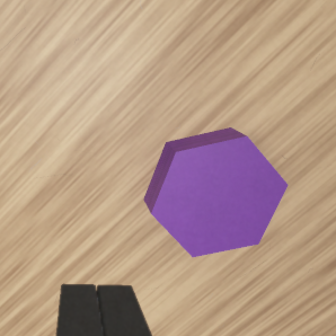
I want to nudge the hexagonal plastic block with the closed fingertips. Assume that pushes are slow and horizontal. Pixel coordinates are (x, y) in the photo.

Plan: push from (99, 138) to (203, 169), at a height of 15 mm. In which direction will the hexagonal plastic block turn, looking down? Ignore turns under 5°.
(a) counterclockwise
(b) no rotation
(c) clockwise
c
